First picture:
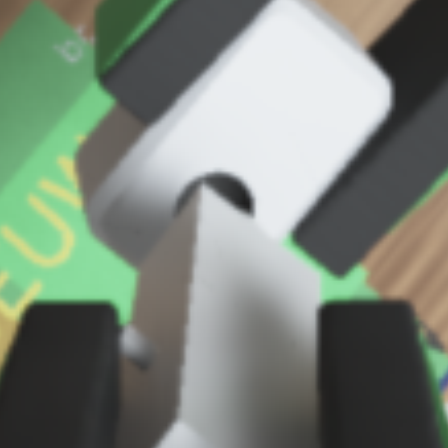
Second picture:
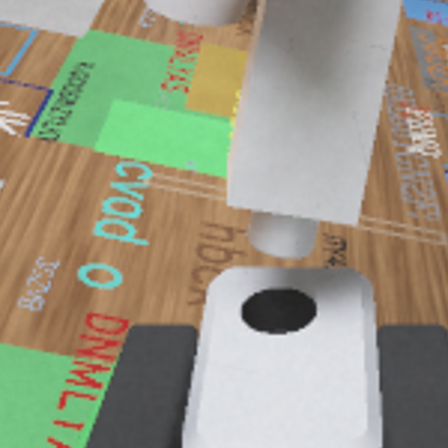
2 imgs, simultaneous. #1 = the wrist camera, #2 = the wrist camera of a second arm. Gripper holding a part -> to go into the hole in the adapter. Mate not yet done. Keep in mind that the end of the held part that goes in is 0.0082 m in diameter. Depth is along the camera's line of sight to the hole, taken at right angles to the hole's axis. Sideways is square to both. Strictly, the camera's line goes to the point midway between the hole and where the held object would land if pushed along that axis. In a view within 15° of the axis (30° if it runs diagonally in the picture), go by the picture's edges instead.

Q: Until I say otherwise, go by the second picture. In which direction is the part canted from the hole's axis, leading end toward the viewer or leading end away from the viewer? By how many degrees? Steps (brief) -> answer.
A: If it were straight, the part would be seen about 60° from end-on
It's seen about 65° from end-on
Its rear end leans 65 - 60 = 5° away from the viewer, so its leading end points toward the viewer
So: 5° toward
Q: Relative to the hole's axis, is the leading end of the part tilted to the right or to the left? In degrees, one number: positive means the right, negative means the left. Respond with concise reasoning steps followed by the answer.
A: Leading end at (280,242)
20 mm back along its center line: (312,78)
If it were straight, that would be at (279,81)
The difference has a component of 33.5 px to the right
At about 8.61 px/mm, that's 33.5 / 8.61 = 3.9 mm
Its rear end leans asin(3.9 / 20) = 11° that way, so its leading end points to the left
So: -11
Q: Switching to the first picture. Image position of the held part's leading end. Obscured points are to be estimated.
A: (229,246)
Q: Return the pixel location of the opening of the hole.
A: (214,212)
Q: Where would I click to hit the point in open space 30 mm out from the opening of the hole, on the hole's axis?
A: (272,358)
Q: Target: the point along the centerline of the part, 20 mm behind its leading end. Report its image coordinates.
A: (225,338)
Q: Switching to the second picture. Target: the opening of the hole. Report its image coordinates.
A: (278,310)
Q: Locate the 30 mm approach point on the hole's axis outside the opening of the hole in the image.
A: (276,72)
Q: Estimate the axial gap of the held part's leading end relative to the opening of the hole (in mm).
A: 9.0
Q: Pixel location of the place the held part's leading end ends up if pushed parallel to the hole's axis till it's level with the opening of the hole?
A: (280,311)
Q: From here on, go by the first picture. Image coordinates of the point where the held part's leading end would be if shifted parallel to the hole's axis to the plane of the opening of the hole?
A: (214,208)
